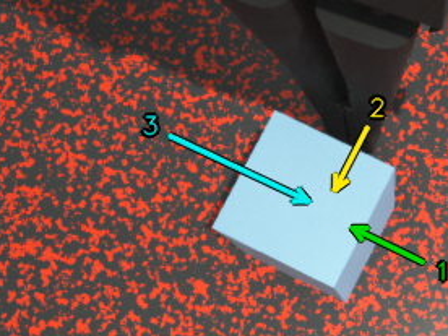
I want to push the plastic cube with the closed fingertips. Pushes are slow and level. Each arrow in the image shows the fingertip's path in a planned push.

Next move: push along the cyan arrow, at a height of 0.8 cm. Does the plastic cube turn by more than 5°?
Yes
